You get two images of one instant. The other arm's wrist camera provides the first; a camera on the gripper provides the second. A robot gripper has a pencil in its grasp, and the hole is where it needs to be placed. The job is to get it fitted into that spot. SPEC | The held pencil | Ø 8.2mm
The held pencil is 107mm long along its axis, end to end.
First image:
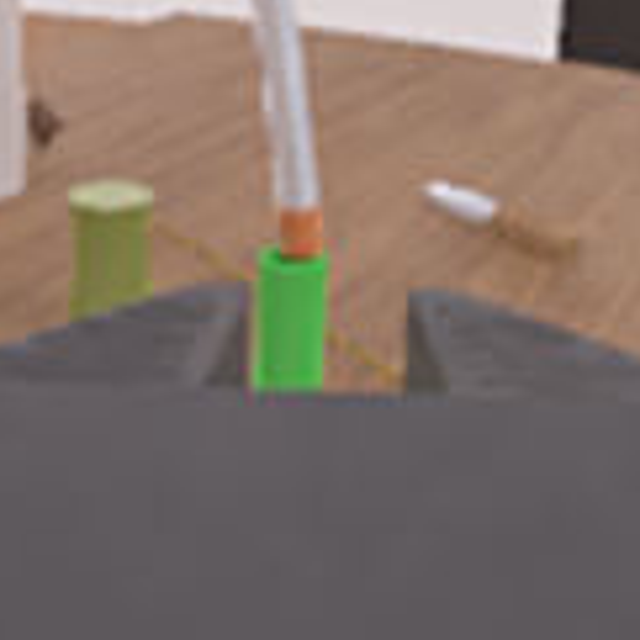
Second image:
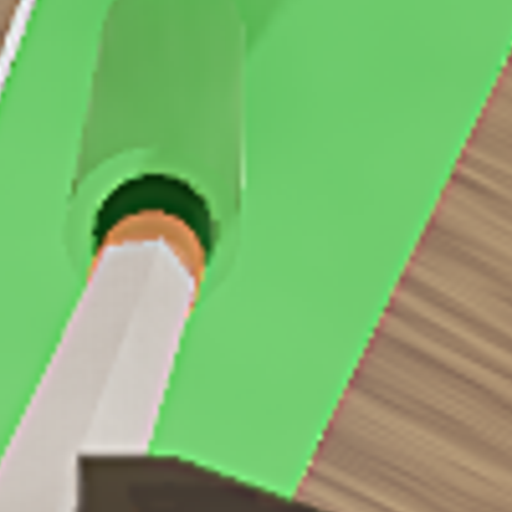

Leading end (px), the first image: (304, 253)
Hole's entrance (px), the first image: (293, 256)
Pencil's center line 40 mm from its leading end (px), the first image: (279, 57)
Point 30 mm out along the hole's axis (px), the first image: (299, 108)
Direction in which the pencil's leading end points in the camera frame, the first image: [0.13, 0.84, 0.53]
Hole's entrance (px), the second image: (152, 233)
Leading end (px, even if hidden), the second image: (151, 263)
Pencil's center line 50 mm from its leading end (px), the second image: (89, 422)
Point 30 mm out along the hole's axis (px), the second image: (137, 384)
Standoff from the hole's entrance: 1 mm
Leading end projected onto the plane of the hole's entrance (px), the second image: (151, 260)
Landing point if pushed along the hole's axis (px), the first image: (304, 256)
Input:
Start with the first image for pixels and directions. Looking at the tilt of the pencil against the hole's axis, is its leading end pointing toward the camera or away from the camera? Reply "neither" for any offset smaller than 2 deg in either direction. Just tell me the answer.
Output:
Away
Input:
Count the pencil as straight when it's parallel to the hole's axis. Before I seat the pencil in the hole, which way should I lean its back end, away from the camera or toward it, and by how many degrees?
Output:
Away from the camera, by 3 degrees.
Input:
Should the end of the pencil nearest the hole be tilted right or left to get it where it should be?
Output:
left
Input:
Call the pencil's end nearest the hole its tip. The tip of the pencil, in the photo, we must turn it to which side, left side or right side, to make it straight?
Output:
left
